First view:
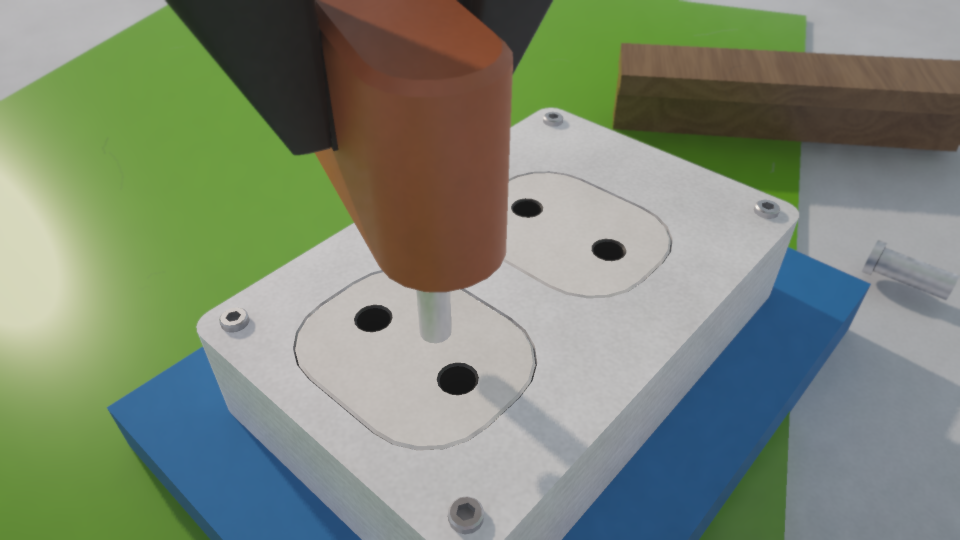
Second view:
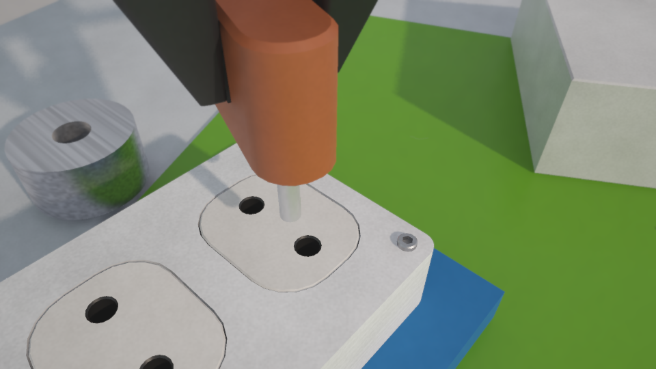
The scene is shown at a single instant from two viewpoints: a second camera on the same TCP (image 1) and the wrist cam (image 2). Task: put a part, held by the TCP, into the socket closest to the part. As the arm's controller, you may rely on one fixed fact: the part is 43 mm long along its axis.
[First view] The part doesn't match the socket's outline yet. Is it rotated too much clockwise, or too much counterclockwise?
It's rotated too much clockwise.
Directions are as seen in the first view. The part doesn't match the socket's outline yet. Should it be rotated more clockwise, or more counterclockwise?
It should be rotated more counterclockwise.
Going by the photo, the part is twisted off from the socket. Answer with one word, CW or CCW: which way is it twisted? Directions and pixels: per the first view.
CW
